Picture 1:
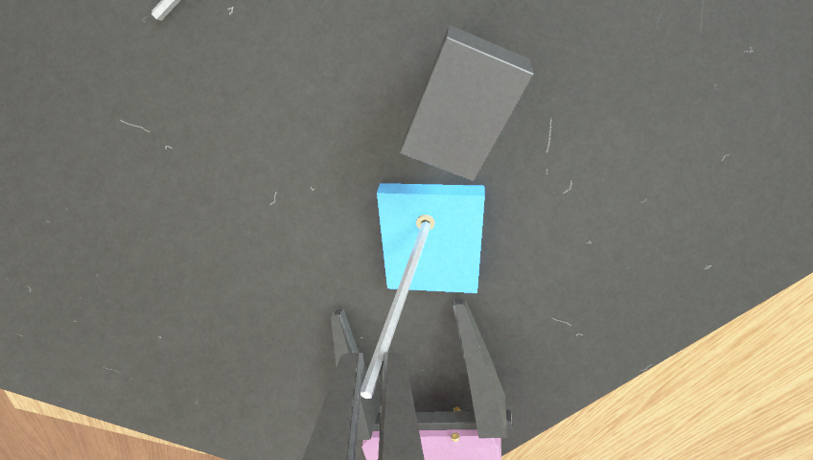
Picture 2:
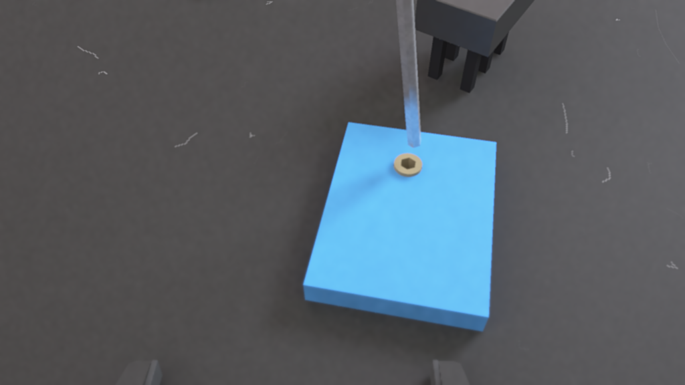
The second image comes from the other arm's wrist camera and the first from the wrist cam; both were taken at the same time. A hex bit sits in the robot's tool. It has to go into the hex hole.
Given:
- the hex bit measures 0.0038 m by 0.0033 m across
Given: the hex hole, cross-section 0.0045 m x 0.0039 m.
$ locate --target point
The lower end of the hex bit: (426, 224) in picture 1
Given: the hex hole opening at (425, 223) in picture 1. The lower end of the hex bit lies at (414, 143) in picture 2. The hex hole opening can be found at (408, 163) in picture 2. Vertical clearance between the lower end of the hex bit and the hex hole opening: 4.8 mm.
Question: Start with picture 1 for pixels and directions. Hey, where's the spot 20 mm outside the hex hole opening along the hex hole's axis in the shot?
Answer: (420, 256)
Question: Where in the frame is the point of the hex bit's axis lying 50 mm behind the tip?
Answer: (391, 321)
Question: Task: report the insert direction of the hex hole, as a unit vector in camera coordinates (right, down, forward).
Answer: [0.11, -0.62, 0.78]
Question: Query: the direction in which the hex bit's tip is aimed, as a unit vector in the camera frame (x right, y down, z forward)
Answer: [0.25, -0.61, 0.75]
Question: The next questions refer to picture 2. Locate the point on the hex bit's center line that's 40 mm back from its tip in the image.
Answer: (405, 13)
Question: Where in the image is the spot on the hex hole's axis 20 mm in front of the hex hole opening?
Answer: (414, 109)
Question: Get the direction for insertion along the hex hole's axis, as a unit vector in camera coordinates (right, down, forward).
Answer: [0.01, 0.63, 0.78]
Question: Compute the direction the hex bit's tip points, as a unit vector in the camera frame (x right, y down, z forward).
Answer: [0.14, 0.64, 0.75]
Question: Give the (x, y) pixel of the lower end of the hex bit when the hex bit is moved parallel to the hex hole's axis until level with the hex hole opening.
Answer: (412, 155)
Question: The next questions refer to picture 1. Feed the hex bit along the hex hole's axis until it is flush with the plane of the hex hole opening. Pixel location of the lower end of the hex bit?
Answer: (427, 217)
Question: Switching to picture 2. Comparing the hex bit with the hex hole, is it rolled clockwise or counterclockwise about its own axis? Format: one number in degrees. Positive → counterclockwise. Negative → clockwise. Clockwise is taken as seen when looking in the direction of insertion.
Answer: -3
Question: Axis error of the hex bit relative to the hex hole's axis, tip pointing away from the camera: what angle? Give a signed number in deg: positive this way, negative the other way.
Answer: 0
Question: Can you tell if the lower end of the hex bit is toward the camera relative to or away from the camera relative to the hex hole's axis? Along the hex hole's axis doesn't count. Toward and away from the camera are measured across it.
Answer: away
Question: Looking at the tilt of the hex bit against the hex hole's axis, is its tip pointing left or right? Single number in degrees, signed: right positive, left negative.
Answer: 8
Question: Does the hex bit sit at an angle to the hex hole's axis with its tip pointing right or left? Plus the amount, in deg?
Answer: right, 8°
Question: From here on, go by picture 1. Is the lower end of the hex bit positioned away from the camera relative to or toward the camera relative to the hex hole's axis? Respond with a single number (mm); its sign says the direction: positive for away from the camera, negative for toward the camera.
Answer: -3.3
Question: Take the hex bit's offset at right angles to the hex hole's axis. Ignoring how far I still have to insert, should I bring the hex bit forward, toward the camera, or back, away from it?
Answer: I should bring it back.
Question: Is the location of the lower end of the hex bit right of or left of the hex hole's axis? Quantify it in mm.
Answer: right, 0.5 mm
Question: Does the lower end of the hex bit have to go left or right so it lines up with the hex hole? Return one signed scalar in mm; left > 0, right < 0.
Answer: 0.5
